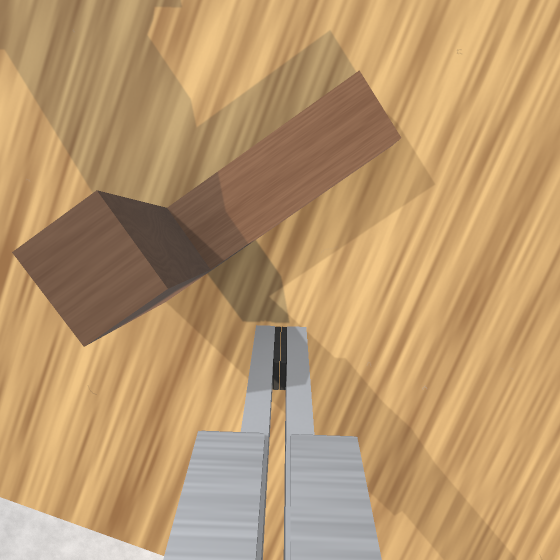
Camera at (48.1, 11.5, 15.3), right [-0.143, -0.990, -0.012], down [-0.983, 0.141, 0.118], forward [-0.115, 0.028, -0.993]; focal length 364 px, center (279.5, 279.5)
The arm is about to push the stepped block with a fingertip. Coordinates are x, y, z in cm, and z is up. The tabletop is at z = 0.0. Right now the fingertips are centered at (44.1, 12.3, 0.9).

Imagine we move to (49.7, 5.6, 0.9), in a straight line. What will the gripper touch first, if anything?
Nothing

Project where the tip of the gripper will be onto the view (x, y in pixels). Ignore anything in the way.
(433, 173)

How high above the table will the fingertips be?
0.9 cm

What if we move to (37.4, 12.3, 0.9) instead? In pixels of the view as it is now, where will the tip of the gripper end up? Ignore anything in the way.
(303, 490)
